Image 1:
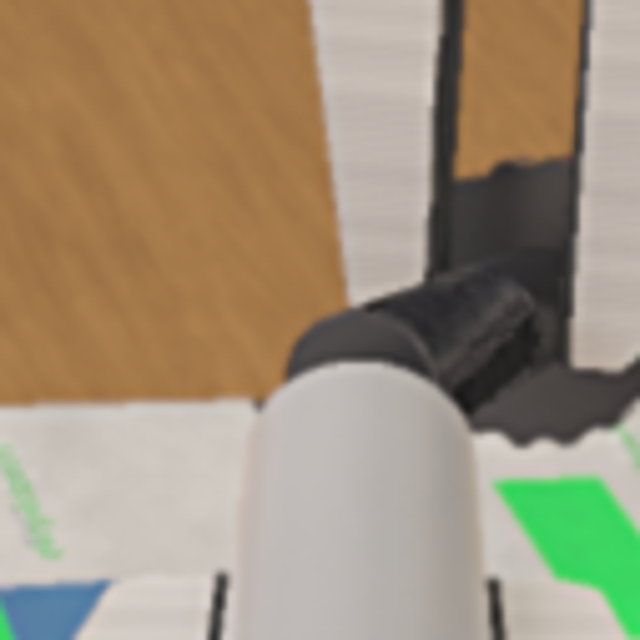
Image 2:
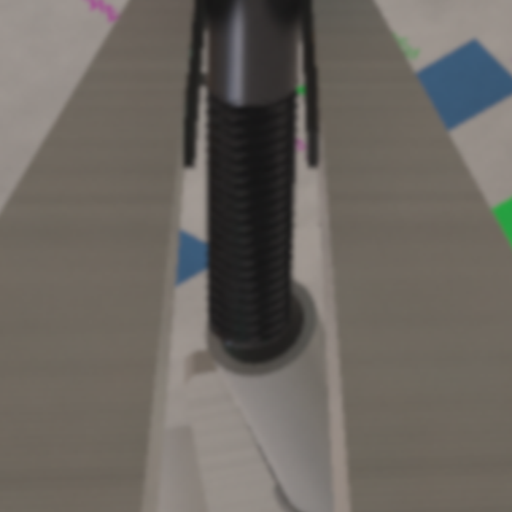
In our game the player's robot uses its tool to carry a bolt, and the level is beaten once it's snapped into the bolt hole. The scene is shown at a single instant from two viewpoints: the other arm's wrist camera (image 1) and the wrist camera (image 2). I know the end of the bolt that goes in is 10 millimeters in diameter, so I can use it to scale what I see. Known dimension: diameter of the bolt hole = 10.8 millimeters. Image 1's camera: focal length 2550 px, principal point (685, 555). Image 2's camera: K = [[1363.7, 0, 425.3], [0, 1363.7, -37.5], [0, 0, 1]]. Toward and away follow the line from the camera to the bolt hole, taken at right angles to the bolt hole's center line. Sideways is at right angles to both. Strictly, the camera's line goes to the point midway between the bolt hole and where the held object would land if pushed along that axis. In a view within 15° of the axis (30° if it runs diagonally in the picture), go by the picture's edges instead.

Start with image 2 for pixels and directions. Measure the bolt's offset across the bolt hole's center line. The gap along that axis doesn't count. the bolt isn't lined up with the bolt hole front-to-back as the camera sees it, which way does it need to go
back, away from the camera
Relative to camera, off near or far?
Near
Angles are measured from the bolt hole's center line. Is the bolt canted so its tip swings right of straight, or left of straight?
Left
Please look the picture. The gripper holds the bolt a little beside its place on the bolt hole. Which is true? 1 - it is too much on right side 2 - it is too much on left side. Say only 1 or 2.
2
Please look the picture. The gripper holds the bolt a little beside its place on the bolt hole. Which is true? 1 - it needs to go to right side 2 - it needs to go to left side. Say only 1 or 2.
1
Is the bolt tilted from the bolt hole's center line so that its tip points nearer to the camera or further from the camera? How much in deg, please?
Nearer, 10°
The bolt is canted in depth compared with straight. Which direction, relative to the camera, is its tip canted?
Toward the camera
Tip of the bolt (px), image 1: (359, 390)
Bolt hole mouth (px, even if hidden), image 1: (360, 469)
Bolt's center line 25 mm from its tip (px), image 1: (451, 346)
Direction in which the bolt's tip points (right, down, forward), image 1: [-0.13, 0.19, -0.97]
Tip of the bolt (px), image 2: (249, 319)
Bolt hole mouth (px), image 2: (261, 323)
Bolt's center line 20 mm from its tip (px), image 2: (251, 181)
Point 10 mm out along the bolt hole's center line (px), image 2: (240, 279)
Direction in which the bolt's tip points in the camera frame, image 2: [-0.07, 0.88, 0.46]
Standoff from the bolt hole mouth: 6 mm
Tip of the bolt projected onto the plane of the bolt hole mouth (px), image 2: (260, 343)
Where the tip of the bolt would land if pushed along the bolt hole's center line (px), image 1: (358, 429)
